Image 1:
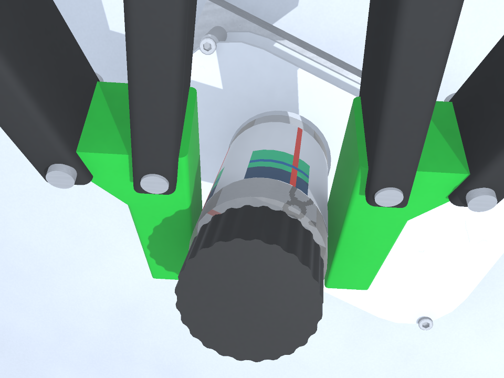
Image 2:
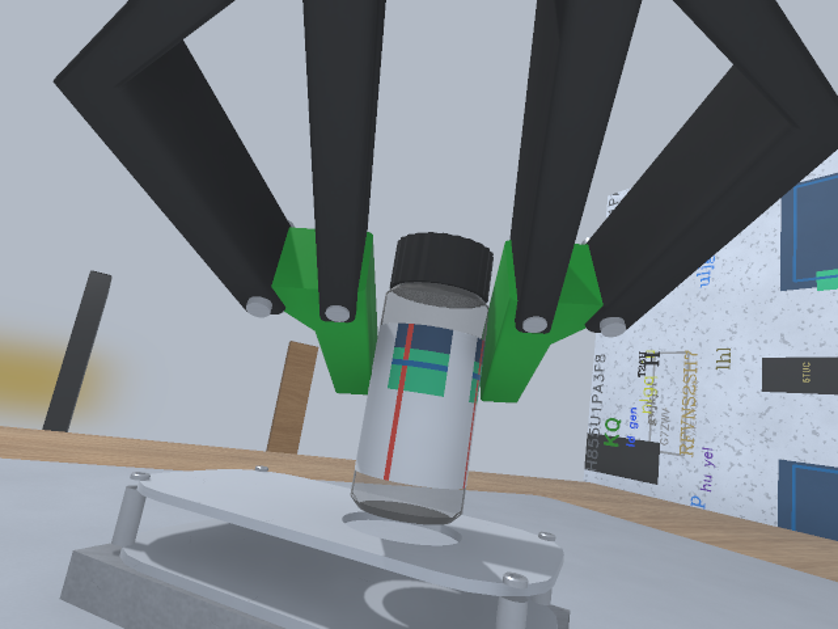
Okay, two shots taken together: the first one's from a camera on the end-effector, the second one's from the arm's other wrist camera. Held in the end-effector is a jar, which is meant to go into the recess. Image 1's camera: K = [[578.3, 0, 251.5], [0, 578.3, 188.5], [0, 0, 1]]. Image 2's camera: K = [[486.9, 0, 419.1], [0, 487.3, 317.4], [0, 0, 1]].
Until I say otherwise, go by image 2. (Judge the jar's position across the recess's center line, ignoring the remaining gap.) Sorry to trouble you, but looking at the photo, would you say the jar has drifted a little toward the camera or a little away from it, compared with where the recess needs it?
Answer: toward
